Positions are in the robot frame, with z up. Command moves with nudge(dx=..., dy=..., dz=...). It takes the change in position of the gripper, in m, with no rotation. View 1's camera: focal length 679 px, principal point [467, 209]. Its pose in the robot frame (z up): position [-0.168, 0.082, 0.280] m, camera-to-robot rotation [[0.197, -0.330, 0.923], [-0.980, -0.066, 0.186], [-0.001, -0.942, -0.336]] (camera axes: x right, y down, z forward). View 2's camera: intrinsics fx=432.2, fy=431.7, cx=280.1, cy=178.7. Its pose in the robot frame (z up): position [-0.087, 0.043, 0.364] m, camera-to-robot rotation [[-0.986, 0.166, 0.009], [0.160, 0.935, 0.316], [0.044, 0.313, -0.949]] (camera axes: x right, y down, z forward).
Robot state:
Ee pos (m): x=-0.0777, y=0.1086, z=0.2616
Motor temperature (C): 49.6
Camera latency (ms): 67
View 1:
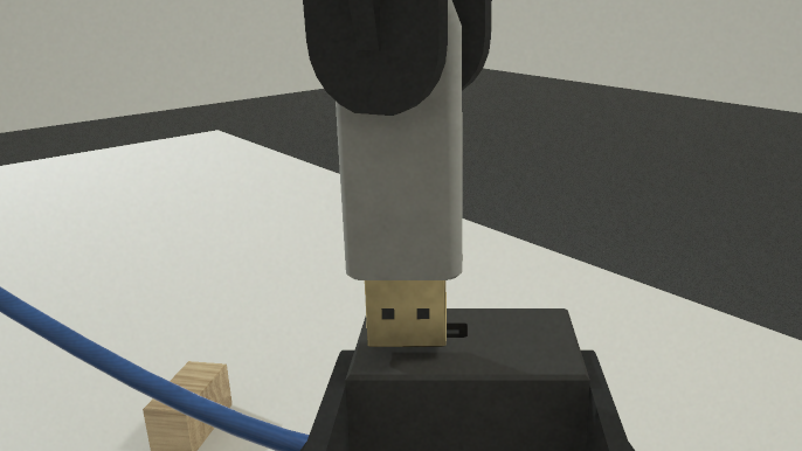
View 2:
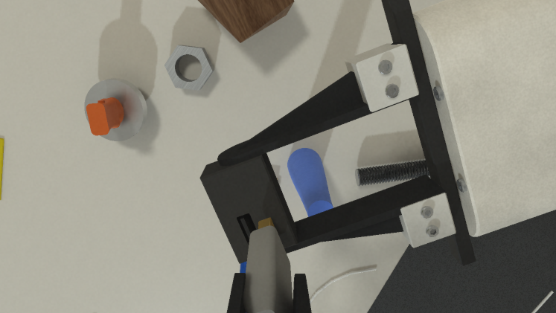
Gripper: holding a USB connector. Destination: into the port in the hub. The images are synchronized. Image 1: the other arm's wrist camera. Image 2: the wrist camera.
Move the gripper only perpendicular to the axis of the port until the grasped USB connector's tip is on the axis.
nudge(dx=0.0075, dy=-0.0016, dz=-0.0002)
